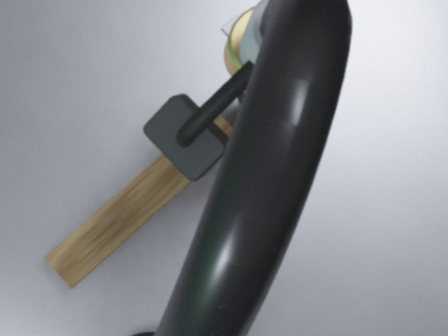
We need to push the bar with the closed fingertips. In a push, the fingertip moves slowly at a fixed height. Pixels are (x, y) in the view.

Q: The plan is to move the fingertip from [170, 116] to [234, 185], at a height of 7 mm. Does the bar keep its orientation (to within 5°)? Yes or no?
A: No
